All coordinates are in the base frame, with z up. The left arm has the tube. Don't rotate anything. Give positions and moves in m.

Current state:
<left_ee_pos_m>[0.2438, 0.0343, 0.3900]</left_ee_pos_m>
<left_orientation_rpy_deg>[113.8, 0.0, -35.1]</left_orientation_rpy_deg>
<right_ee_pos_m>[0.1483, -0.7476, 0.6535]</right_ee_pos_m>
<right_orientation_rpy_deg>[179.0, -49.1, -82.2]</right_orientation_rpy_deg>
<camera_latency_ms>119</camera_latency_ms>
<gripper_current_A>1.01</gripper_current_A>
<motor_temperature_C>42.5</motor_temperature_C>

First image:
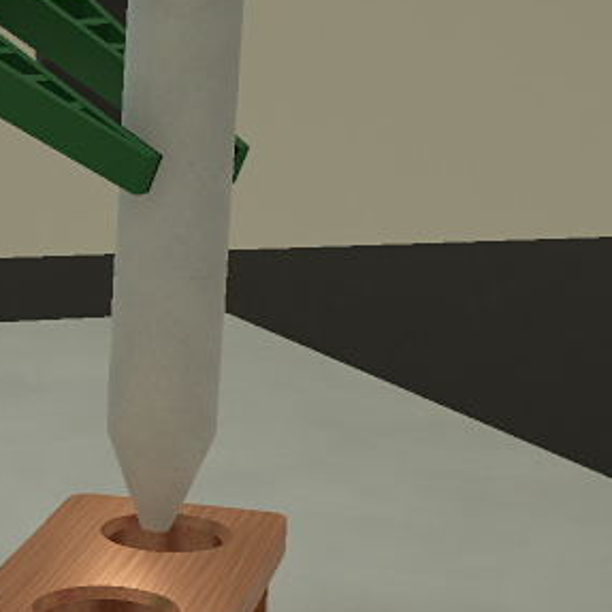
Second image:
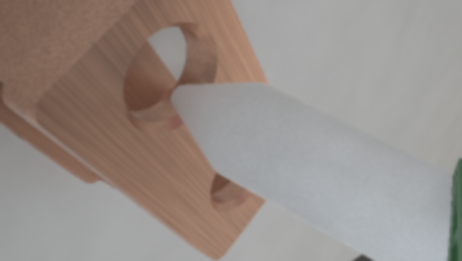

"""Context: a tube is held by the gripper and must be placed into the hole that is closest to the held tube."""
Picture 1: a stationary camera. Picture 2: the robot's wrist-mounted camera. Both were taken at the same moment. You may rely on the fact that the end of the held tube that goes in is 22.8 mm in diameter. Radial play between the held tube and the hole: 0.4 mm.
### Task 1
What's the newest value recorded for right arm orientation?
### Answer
[179.0, -49.1, -82.2]
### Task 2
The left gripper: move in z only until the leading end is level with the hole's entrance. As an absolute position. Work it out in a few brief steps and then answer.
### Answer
Now at [0.2438, 0.0343, 0.3900]
Move by [0.0000, 0.0000, -0.0015]
x: 0.2438 + 0.0000 = 0.2438
y: 0.0343 + 0.0000 = 0.0343
z: 0.3900 - 0.0015 = 0.3885
=> [0.2438, 0.0343, 0.3885]
